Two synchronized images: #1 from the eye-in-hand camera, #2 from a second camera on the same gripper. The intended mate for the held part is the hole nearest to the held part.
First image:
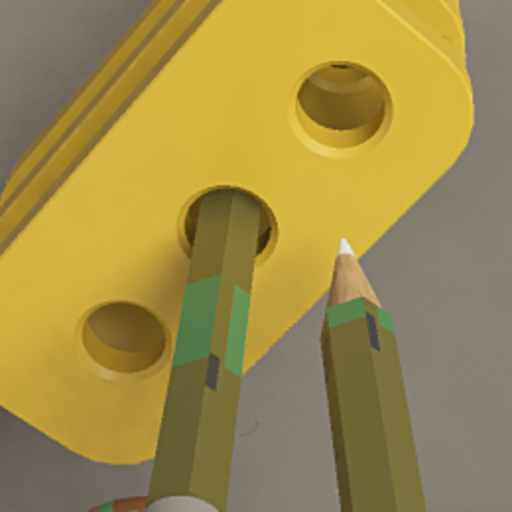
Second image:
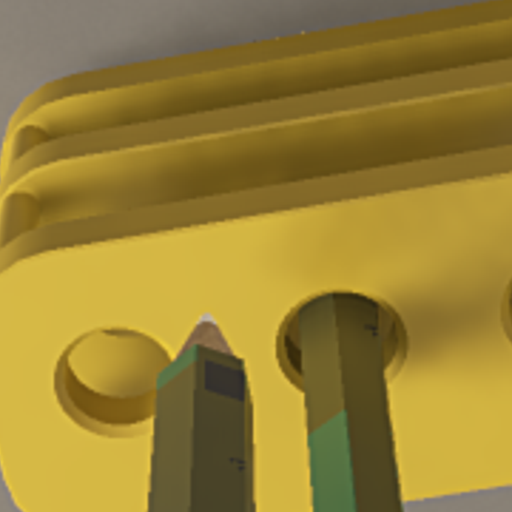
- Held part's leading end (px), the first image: [342, 241]
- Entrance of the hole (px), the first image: [340, 110]
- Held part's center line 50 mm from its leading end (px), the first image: [378, 477]
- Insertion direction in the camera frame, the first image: [-0.05, -0.55, 0.83]
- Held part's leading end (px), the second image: [207, 317]
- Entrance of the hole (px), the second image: [119, 382]
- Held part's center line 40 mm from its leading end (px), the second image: [203, 474]
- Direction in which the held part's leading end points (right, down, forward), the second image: [0.02, -0.30, 0.96]
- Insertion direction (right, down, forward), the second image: [0.01, -0.43, 0.90]
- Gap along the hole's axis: 8 mm
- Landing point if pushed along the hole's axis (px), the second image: [207, 280]
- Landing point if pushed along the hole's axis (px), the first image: [343, 214]
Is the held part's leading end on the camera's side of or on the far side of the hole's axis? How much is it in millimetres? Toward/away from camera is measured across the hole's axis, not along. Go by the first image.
Far side, 17 mm
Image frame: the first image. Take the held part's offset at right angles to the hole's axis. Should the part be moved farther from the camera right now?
No
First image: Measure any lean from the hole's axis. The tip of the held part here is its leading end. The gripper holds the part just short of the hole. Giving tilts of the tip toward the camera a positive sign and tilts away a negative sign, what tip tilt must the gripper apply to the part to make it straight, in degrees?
-5.9°
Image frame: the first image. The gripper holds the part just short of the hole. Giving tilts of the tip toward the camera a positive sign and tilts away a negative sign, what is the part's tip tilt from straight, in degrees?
+5.9°
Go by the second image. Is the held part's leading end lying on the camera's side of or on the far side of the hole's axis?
Camera's side
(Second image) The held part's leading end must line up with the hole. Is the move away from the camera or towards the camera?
Away
